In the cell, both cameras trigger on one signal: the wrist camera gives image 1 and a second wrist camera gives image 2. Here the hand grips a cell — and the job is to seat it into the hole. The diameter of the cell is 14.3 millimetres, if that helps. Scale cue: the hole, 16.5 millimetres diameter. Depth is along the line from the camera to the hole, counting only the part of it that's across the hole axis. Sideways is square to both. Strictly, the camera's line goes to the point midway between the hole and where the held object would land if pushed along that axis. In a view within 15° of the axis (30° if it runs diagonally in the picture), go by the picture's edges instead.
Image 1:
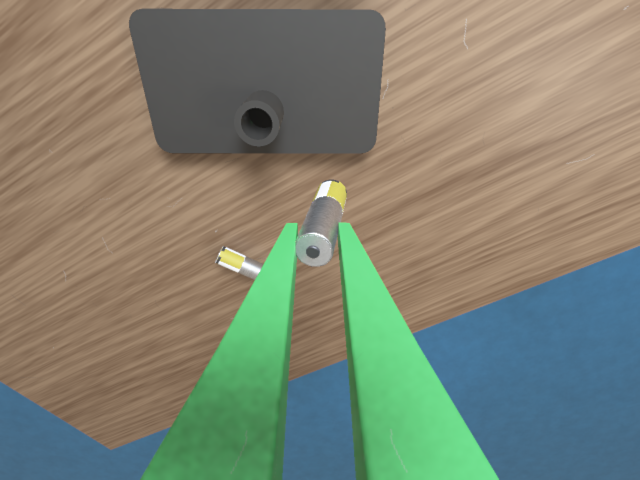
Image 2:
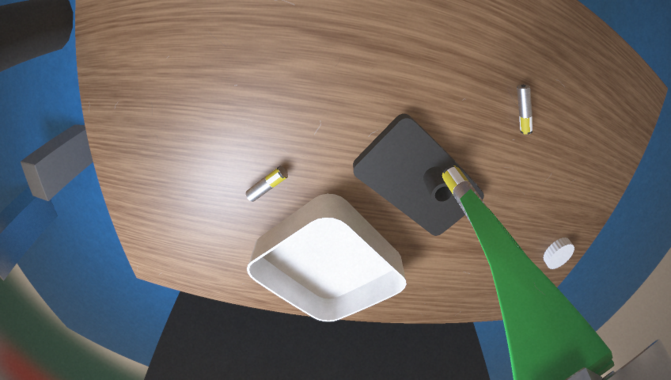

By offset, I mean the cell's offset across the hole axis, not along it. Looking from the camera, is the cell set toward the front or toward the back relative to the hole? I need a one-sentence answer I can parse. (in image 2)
It is set toward the front.

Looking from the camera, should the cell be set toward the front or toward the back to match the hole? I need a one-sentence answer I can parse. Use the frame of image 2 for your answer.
It should be set toward the back.

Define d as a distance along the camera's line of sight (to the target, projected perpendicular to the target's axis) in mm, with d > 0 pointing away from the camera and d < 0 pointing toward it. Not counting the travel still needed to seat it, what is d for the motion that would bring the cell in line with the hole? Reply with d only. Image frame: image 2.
42.8

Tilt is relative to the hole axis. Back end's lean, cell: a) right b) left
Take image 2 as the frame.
a

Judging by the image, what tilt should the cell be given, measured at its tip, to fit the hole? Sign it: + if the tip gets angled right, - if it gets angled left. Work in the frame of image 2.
2°

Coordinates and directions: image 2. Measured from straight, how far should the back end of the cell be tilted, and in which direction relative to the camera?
9°, toward the camera

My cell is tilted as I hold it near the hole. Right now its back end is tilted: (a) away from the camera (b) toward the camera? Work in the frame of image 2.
a

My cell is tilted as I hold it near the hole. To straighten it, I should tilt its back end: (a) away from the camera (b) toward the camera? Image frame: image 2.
b
